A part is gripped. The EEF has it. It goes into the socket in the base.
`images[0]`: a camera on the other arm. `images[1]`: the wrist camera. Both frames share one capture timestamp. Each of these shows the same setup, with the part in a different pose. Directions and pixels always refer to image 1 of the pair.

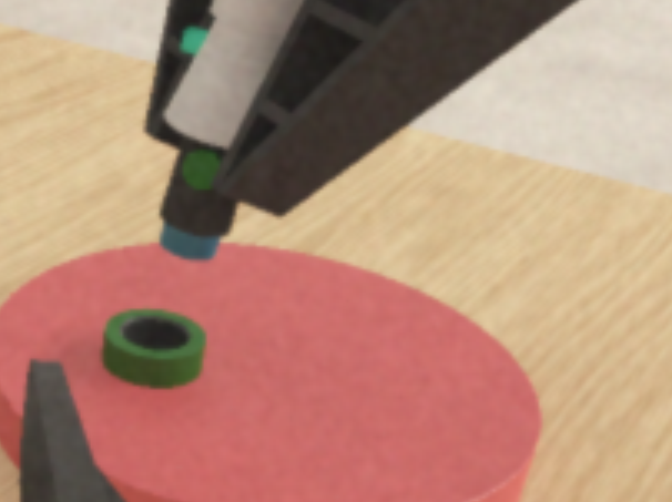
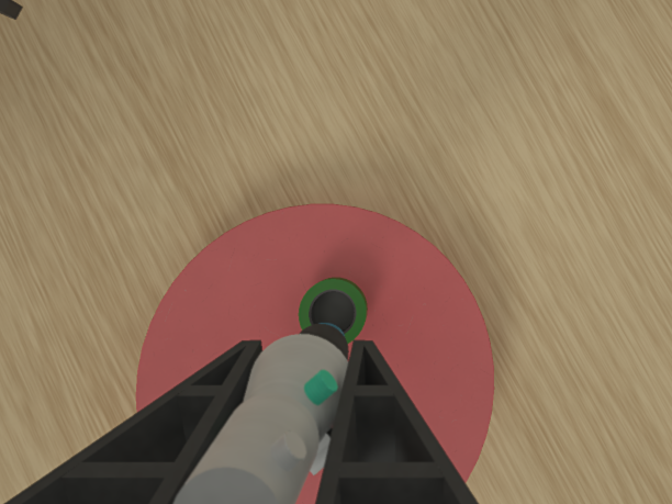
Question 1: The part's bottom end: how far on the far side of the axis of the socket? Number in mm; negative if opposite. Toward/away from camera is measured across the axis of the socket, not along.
3
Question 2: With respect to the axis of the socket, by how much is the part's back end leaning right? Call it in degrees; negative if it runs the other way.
8.0
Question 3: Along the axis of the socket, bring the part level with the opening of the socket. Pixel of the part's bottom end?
(176, 327)

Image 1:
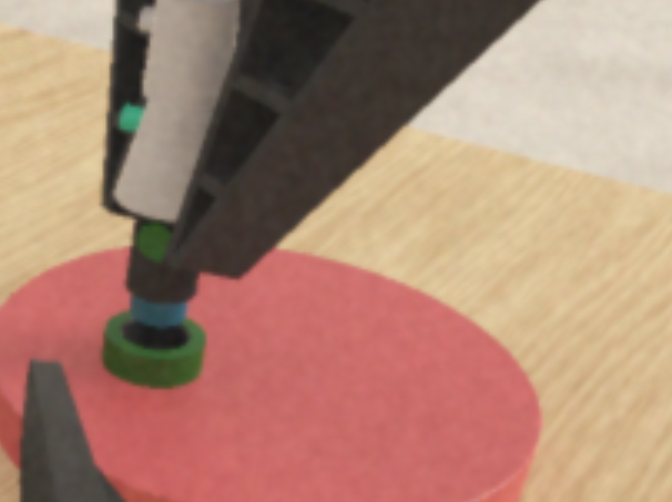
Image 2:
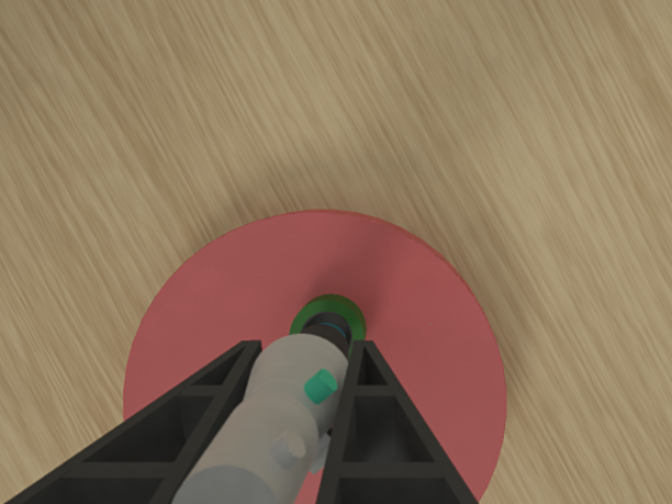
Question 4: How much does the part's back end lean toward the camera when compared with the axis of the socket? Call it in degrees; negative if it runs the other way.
0.2
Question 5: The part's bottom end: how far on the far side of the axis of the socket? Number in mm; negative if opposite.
1
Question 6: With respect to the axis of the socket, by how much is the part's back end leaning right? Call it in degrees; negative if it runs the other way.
0.1
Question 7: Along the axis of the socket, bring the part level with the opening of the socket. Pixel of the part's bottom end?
(155, 331)
